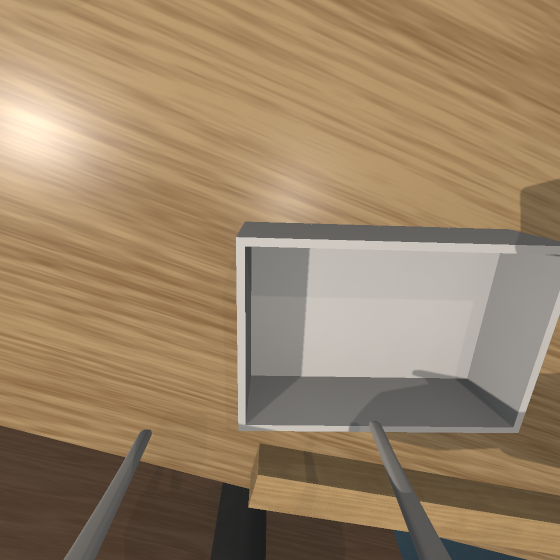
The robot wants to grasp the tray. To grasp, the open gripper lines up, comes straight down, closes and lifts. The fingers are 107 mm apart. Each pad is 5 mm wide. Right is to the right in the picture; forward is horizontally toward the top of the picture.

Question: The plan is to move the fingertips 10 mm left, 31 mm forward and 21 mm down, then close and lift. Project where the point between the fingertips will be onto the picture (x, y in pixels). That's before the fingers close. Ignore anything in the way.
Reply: [241, 351]

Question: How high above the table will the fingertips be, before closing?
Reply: 40 mm

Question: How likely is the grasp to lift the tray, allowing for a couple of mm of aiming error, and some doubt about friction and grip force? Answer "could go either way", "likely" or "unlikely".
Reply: likely
